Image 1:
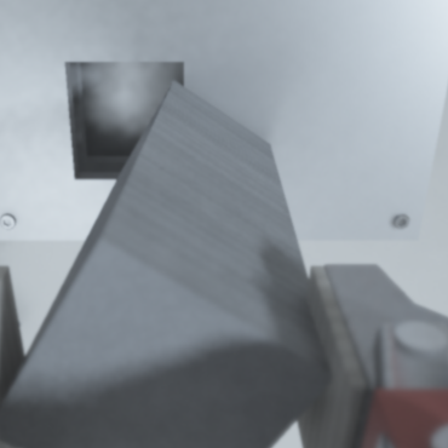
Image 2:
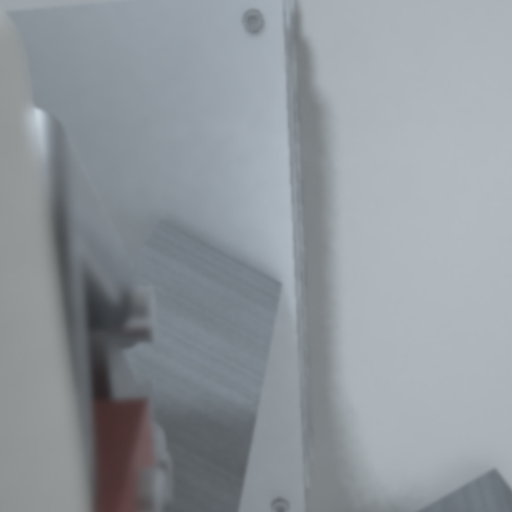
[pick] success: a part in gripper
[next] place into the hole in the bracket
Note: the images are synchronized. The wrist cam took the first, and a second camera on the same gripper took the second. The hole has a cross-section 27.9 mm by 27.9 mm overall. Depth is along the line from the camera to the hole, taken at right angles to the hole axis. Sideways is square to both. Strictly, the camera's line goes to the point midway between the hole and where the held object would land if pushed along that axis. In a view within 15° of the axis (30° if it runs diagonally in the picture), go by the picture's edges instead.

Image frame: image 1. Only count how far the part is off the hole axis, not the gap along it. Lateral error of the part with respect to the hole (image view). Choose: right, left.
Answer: Right

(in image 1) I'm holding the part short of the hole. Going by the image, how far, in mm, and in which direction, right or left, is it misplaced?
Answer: 16.0 mm, right

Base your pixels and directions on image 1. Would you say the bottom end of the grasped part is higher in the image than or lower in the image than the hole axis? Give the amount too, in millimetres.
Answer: 8.9 mm lower

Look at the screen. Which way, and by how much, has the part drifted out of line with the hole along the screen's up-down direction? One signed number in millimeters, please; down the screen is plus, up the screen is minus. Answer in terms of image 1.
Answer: +8.9 mm

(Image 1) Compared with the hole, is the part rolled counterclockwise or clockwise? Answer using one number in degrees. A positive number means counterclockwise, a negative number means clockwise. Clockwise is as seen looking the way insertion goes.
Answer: -32

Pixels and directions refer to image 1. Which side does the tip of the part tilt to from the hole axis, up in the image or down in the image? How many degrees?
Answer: 0 degrees

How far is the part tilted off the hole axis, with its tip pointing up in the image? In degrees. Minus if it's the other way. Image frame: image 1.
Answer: 0

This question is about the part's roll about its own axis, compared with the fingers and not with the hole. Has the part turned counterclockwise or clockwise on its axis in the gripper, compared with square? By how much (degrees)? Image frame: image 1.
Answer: 32 degrees clockwise

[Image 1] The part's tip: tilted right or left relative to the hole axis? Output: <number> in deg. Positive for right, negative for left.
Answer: 3

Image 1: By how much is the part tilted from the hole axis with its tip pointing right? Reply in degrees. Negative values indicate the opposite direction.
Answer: 3
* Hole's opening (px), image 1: [126, 123]
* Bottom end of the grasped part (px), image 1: [192, 161]
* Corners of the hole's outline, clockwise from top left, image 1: [64, 62], [184, 62], [183, 180], [74, 180]
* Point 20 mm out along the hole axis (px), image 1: [119, 142]
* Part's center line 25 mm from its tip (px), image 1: [187, 191]
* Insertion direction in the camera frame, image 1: [0.00, -0.48, 0.88]
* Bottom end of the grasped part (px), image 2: [192, 306]
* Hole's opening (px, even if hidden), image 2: [159, 375]
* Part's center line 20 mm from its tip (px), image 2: [175, 346]
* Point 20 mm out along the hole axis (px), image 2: [138, 415]
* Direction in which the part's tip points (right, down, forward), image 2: [0.16, -0.39, 0.91]
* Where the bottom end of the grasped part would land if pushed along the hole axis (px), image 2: [193, 304]
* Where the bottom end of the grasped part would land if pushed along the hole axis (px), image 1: [192, 160]

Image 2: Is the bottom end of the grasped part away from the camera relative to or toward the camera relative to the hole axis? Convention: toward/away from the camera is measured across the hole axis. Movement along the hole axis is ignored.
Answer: Toward

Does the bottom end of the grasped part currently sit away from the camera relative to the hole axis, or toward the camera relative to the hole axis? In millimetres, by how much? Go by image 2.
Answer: 18.3 mm toward
